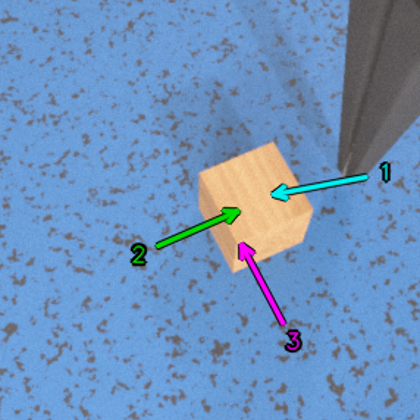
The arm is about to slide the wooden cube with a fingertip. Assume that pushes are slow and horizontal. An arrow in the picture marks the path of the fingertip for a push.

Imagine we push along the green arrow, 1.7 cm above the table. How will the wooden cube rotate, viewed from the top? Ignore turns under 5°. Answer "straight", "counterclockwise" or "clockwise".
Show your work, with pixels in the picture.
The push goes from [157, 245] to [237, 211].
In the picture, it goes mostly right.
The center of mass is at [252, 208].
The push's line passes through the center of mass.
Pushing right, through the center of mass, slides it with almost no turn.
Answer: straight
